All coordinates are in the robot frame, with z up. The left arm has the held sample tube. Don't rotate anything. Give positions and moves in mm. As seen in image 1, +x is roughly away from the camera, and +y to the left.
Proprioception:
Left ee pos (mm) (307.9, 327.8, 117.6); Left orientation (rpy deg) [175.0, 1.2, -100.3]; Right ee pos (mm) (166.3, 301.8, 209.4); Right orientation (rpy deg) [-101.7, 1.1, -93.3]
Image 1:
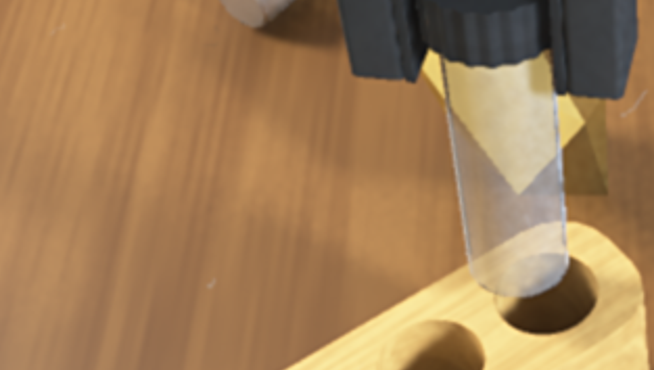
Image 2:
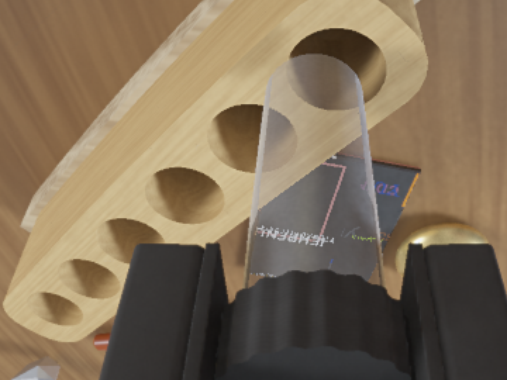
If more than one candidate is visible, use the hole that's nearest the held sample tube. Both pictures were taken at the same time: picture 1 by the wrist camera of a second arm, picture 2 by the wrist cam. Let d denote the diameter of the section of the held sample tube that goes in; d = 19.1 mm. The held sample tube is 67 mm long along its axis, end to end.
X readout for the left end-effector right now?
307.9
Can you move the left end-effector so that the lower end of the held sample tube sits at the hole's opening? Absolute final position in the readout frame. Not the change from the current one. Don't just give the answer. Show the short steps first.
Now at (307.9, 327.8, 117.6)
Move by (-0.8, -4.4, -8.3)
x: 307.9 - 0.8 = 307.1
y: 327.8 - 4.4 = 323.4
z: 117.6 - 8.3 = 109.3
Answer: (307.1, 323.4, 109.3)
